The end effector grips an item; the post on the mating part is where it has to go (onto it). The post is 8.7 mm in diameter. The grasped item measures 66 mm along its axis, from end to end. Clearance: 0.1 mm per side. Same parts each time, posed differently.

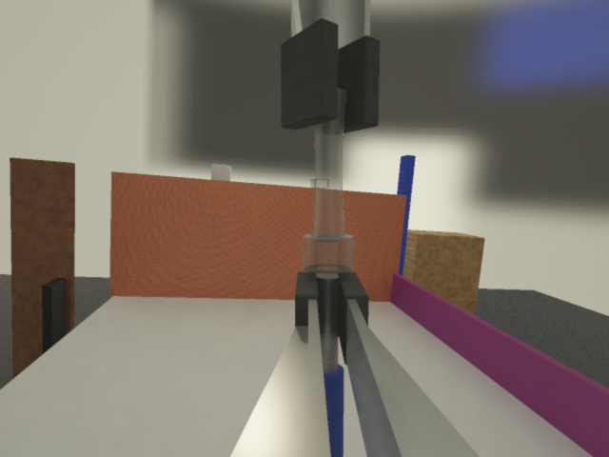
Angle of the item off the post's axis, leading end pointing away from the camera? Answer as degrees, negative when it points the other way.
0
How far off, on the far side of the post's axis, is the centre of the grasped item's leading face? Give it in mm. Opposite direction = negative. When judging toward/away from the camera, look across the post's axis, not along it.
0.0
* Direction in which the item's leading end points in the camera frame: [0.00, 0.99, 0.10]

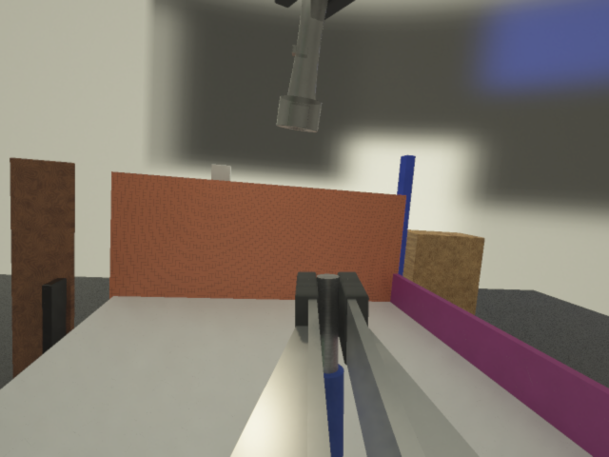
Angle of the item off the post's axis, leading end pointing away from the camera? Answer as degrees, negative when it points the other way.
7
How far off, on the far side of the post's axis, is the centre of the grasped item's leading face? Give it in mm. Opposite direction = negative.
32.1
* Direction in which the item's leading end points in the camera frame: [-0.15, 0.97, 0.21]

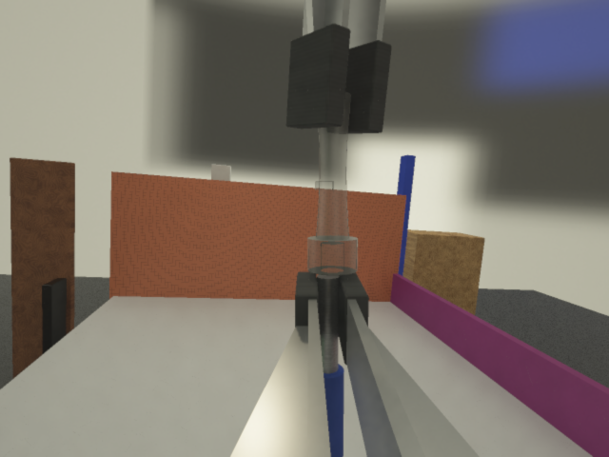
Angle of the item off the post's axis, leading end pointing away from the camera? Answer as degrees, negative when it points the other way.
0
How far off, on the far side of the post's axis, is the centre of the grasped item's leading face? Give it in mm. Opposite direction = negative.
0.8
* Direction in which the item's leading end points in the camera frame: [0.00, 0.99, 0.10]

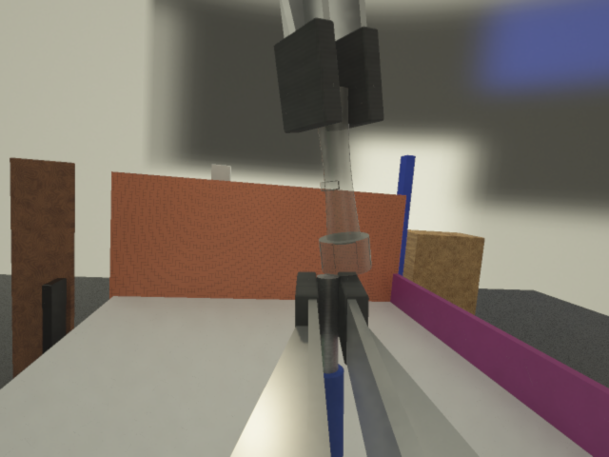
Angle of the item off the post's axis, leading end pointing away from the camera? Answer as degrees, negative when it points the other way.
6
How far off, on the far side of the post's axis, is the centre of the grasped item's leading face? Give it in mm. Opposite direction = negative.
1.2
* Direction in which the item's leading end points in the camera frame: [0.11, 0.98, 0.19]

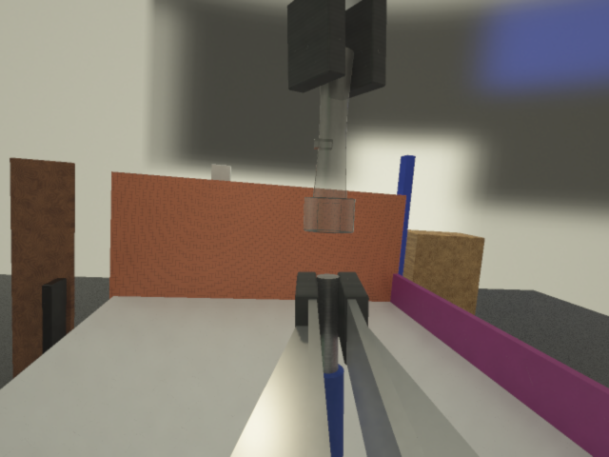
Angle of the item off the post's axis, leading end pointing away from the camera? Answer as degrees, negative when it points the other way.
-2
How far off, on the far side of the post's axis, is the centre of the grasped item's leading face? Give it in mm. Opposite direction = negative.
-0.1
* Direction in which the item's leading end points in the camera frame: [-0.04, 1.00, 0.07]
